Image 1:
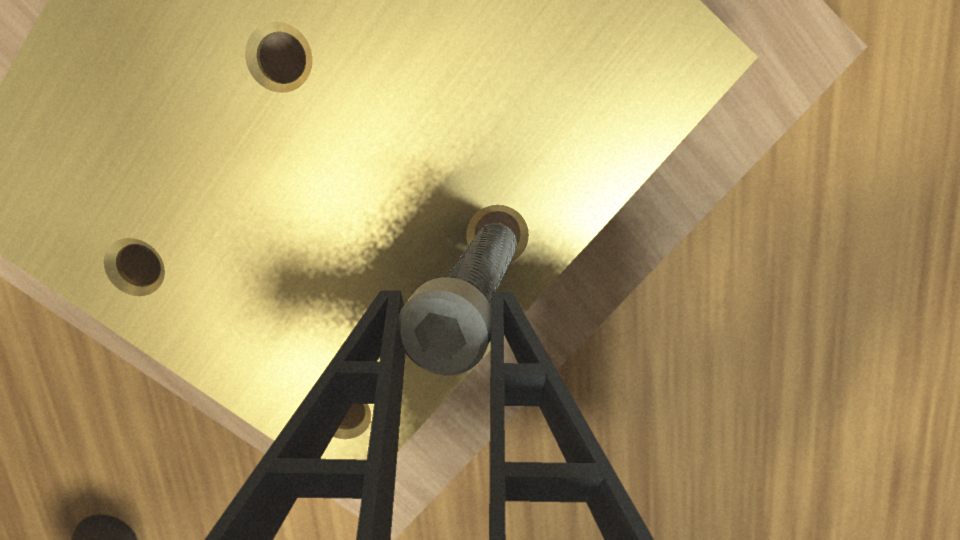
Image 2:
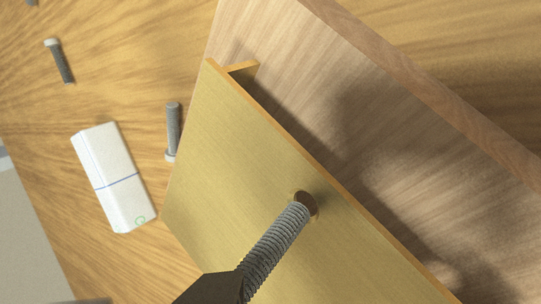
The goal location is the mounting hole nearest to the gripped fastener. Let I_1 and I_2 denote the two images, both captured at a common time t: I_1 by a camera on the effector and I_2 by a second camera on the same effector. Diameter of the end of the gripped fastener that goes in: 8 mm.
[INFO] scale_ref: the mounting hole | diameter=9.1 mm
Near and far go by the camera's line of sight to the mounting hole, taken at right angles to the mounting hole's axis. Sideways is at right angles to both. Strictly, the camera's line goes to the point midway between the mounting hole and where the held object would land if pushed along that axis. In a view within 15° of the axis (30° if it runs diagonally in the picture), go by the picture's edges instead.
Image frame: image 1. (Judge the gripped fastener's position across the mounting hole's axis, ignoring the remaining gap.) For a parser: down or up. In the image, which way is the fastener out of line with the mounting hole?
down
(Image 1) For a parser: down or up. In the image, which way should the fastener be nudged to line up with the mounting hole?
up
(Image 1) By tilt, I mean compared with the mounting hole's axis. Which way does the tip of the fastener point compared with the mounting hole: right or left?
Right
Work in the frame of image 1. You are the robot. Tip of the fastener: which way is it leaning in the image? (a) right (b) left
a
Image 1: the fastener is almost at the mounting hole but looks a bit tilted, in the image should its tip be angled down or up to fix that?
its tip should be angled down.
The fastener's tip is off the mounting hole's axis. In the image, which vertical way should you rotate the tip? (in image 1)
Down
